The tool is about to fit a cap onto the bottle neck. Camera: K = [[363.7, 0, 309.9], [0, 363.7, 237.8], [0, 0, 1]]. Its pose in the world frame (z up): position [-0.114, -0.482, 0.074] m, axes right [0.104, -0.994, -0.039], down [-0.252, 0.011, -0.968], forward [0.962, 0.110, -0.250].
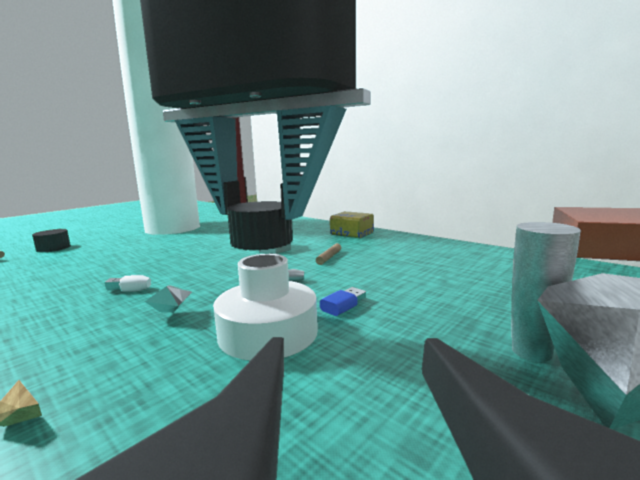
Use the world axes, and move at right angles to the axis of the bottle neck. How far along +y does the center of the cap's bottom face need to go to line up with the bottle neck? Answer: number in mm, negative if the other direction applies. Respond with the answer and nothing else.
0.4
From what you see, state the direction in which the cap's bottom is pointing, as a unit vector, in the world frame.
[0.00, 0.00, -1.00]
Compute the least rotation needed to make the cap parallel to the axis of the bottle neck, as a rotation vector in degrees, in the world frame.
[0, 0, 0]
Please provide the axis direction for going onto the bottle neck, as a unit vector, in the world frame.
[0.00, 0.00, -1.00]
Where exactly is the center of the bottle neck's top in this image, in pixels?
[262, 260]
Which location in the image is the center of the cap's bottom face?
[262, 241]
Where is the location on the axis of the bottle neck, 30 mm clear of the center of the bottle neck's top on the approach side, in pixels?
[258, 205]
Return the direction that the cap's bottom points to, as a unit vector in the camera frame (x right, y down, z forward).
[0.04, 0.97, 0.25]
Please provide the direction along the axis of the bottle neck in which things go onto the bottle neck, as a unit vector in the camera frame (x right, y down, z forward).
[0.04, 0.97, 0.25]
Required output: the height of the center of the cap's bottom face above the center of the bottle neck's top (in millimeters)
10.6 mm
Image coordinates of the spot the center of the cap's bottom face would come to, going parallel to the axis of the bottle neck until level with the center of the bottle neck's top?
[263, 260]
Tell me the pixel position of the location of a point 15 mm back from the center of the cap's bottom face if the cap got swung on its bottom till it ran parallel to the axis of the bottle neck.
[260, 213]
